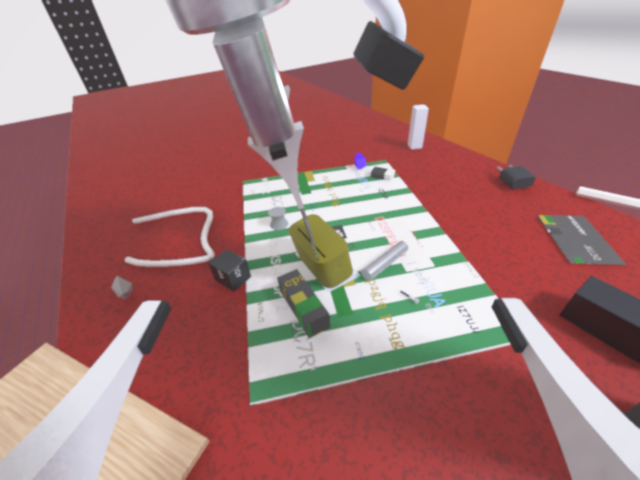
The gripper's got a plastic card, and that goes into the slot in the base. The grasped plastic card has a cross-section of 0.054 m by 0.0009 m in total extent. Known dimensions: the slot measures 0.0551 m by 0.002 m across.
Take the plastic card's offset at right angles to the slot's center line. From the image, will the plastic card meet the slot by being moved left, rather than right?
Yes
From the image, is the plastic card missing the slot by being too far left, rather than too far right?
No
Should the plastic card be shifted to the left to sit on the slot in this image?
Yes
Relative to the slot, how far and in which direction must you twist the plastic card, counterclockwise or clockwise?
Twist it 21° counterclockwise.
